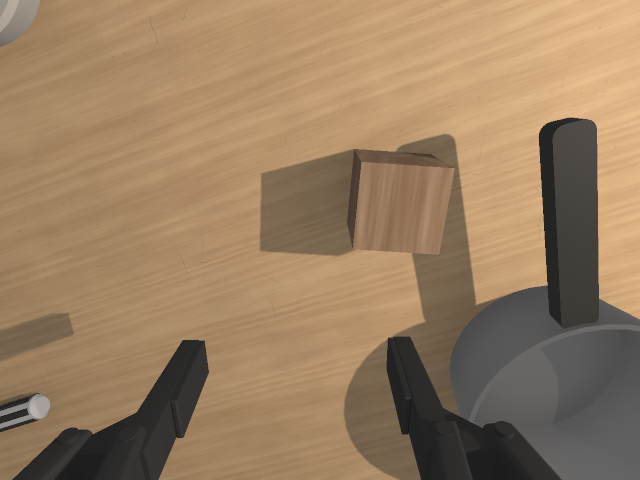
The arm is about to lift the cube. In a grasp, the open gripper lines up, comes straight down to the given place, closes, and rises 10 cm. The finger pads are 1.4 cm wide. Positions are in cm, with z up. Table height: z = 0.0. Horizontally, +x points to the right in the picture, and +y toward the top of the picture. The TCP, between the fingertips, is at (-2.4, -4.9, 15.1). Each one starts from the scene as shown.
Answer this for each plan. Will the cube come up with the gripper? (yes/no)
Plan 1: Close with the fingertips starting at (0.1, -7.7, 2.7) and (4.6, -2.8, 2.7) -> no
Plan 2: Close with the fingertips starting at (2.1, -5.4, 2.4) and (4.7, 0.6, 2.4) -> yes
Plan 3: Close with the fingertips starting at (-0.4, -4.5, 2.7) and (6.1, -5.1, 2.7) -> yes
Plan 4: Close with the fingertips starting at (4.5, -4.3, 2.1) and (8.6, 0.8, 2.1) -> no
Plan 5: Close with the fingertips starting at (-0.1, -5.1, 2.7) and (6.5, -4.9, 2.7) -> yes
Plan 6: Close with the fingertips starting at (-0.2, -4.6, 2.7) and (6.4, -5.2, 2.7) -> yes
